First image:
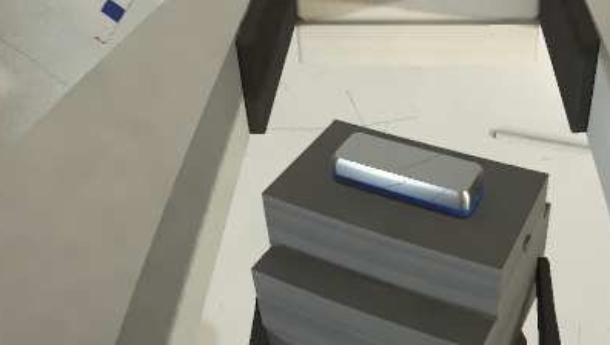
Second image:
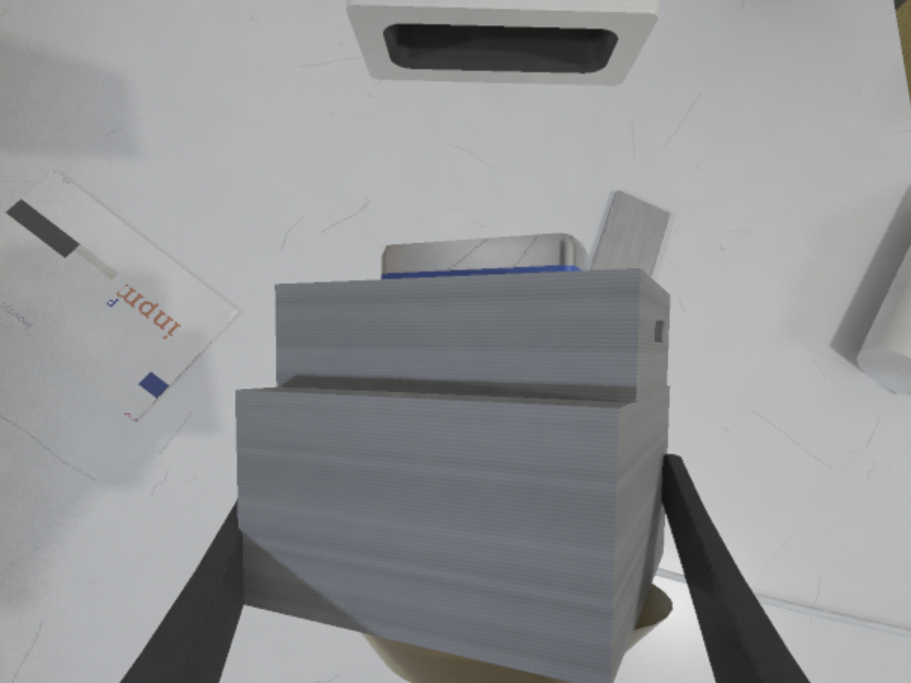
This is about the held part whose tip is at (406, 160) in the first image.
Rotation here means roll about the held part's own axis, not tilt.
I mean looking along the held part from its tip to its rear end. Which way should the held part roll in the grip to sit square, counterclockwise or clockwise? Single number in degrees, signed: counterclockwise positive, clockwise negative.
25
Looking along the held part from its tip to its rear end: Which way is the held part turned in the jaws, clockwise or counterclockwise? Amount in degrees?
25 degrees clockwise
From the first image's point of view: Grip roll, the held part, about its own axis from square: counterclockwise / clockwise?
Clockwise
